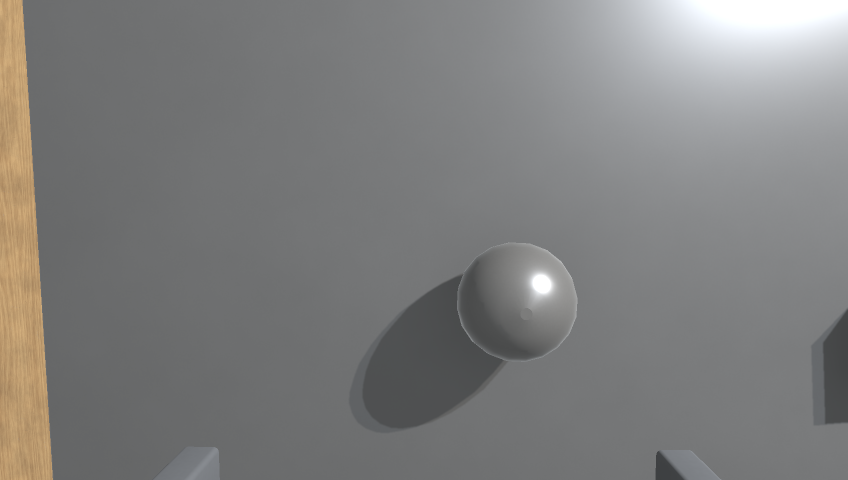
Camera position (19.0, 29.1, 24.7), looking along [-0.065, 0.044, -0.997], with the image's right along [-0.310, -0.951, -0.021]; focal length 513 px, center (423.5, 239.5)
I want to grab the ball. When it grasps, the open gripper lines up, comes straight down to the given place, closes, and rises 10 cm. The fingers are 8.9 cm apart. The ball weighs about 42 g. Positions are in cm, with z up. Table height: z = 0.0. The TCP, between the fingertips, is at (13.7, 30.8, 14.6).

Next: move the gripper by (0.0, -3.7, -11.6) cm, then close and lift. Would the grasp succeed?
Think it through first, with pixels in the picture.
Open fingertips: (412, 302) and (621, 302)
Their height above the table: 2.9 cm
Way in: clear.
The fingers overlap it by 2.2 cm from their tips.
Width at the pads: 4.9 cm
Once gripped, the pads press on it about 10° from head-on.
Weight: about 42 g
Center of mass: (515, 301), 0.1 cm horizontally from the middle of where it's gripped
The pads can hold that.
Answer: Yes

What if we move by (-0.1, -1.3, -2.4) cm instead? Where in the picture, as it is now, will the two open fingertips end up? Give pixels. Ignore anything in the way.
(311, 407) and (666, 409)

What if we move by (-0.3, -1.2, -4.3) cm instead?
(325, 390) and (636, 391)
